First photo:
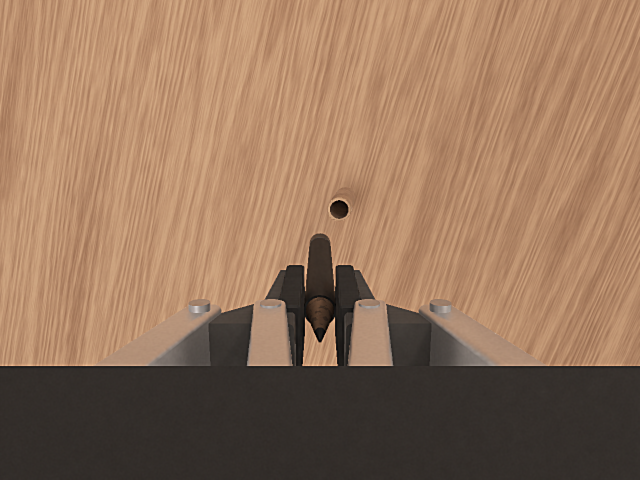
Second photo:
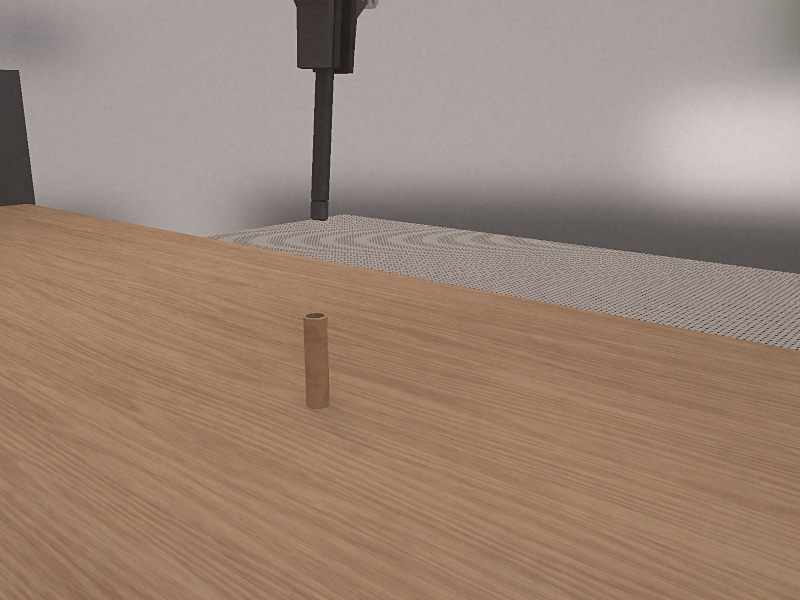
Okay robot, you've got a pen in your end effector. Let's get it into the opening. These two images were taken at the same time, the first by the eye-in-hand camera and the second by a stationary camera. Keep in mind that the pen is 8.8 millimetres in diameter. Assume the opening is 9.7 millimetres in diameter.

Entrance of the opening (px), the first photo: (339, 209)
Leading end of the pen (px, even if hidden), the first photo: (320, 242)
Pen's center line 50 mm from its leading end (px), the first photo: (320, 277)
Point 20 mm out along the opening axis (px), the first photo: (336, 215)
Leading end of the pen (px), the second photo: (319, 220)
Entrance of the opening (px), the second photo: (315, 315)
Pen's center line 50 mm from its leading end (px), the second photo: (323, 116)
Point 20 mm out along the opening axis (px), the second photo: (314, 278)
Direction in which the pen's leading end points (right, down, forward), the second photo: [-0.06, 0.99, 0.16]
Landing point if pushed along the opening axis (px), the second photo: (322, 319)
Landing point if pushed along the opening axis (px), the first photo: (330, 222)
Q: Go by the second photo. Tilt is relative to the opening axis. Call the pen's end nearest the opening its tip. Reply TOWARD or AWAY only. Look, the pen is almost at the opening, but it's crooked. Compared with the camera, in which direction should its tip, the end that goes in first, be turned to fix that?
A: AWAY
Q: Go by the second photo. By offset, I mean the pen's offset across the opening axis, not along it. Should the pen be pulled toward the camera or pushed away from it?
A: pushed
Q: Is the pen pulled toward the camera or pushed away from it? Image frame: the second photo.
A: pulled
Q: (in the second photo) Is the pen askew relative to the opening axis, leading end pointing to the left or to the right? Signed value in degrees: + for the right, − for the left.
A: -4
